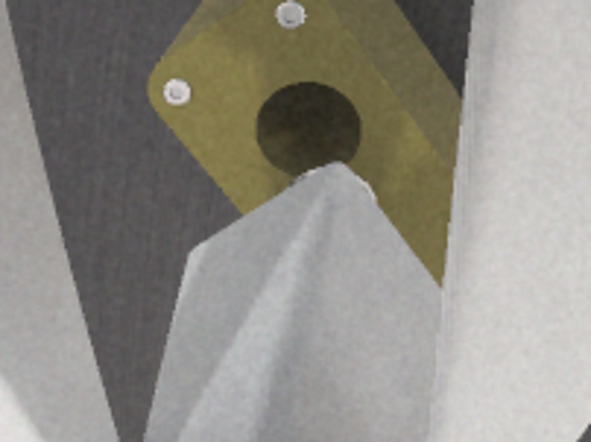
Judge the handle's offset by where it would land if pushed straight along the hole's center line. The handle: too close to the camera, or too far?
Too far
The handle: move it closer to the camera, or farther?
Closer
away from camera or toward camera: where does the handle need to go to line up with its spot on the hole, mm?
toward camera, 10 mm
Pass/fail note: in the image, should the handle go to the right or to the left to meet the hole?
To the left
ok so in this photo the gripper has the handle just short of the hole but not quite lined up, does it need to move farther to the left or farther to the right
farther to the left
